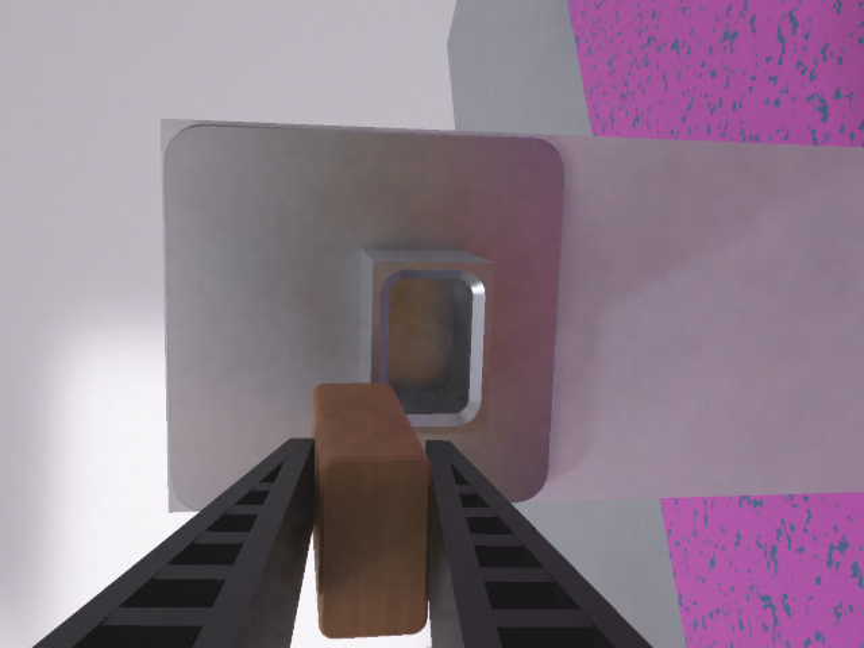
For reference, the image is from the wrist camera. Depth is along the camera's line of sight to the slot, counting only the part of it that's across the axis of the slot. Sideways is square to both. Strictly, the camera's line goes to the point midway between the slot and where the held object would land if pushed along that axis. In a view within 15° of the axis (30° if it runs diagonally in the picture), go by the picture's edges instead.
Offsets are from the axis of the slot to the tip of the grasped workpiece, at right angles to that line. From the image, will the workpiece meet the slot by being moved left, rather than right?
No
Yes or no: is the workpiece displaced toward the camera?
No
